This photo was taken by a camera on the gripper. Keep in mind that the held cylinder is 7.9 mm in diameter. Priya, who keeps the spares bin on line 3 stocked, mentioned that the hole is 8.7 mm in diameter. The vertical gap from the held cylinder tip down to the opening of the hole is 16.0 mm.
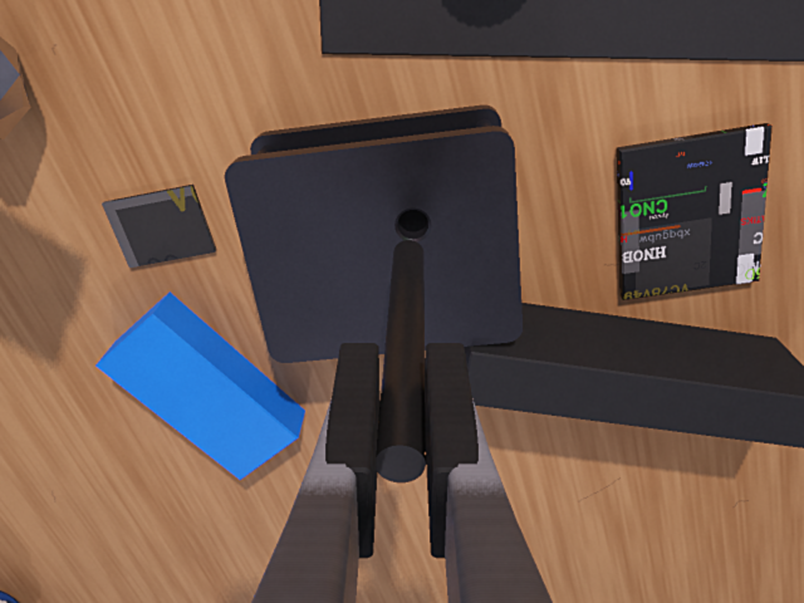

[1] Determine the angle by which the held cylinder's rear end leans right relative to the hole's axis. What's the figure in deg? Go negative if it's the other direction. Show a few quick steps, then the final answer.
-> Tip at x=408, y=253
50 mm back along its center line: x=404, y=368
If it were straight, that would be at x=405, y=358
The difference has a component of 0.7 px left
At about 5.29 px/mm, that's 0.7 / 5.29 = 0.1 mm
Its rear end leans asin(0.1 / 50) = 0° that way
Final answer: 0
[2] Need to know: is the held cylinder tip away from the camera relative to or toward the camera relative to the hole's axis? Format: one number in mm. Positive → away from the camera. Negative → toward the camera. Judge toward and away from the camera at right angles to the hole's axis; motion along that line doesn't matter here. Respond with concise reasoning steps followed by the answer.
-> Tip at x=408, y=253, hole at x=413, y=225
Gap along the axis ≈ 16.0 mm
Pushed straight in, it lands at x=409, y=231
Its miss has a component of 6.0 px away from the camera
Scale that way ≈ 3.37 px/mm
Offset = 6.0 / 3.37 = 1.8 mm
Final answer: 1.8
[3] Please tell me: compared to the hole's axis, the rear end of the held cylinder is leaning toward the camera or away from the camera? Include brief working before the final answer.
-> Tip at x=408, y=253
50 mm back along its center line: x=404, y=368
If it were straight, that would be at x=405, y=358
The difference has a component of 10.6 px away from the camera
At about 4.46 px/mm, that's 10.6 / 4.46 = 2.4 mm
Its rear end leans asin(2.4 / 50) = 3° that way, so its tip points toward the camera
Final answer: away
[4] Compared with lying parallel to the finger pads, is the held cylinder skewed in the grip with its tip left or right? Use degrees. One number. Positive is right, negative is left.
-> 2
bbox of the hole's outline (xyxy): [397, 210, 428, 240]
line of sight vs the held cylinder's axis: 26°
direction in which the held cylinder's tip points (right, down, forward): [0.03, -0.50, 0.87]
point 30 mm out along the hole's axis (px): x=412, y=270
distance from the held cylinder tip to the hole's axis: 2.0 mm
